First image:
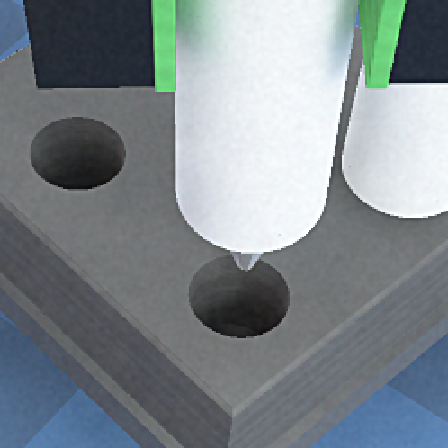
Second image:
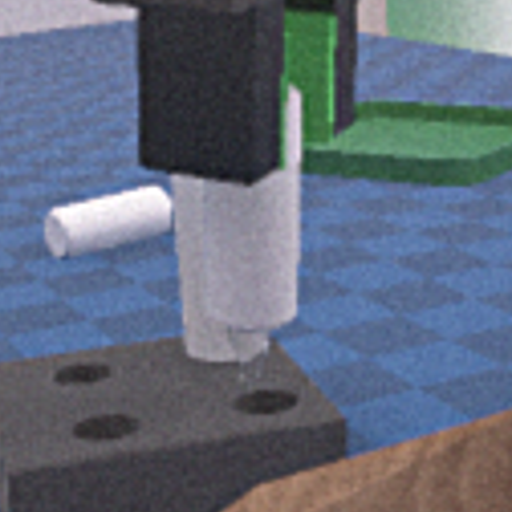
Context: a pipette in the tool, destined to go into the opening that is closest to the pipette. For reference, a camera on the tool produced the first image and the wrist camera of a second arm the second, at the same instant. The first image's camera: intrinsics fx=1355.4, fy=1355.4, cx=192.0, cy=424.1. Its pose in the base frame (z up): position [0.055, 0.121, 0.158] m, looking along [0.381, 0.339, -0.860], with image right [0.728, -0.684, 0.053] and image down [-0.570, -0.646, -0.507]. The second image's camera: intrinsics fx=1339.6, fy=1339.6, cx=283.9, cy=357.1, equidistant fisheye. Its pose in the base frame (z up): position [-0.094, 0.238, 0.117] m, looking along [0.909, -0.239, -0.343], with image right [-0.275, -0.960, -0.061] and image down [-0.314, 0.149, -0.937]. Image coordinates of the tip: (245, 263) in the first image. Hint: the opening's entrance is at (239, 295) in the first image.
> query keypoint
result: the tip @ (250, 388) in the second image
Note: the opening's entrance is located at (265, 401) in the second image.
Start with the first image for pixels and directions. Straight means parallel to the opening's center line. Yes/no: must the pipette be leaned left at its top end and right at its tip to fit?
no
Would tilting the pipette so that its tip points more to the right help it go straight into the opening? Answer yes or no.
no
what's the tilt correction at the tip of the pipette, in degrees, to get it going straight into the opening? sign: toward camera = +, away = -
+7°
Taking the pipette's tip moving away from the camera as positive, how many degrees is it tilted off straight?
7°
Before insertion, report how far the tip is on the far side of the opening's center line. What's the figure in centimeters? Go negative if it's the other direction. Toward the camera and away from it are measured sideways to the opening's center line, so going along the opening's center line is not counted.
+0.35
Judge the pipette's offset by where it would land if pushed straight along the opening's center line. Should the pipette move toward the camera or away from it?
toward
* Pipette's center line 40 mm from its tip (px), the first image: (262, 46)
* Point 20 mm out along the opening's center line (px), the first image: (254, 188)
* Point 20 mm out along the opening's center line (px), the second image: (258, 299)
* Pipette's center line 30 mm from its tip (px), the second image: (251, 238)
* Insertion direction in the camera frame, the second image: [0.06, 0.94, 0.34]
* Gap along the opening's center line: 0.20 cm
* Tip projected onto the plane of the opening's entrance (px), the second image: (251, 398)
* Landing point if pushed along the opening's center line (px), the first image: (243, 273)
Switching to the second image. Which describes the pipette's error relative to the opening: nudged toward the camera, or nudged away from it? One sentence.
It's nudged away from the camera.
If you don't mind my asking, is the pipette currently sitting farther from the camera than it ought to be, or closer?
farther
